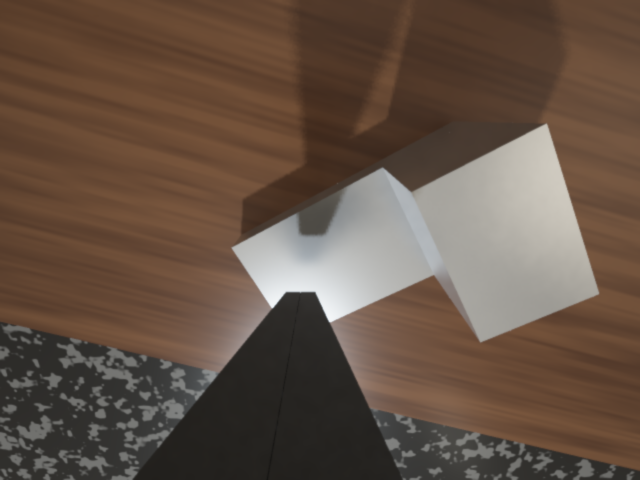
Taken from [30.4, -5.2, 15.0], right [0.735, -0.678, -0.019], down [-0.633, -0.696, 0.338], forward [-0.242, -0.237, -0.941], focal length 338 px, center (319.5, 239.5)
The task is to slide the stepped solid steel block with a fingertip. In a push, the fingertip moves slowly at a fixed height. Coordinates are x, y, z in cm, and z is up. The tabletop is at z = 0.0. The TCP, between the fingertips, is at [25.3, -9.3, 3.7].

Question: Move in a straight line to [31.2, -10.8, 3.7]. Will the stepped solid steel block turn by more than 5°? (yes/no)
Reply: no
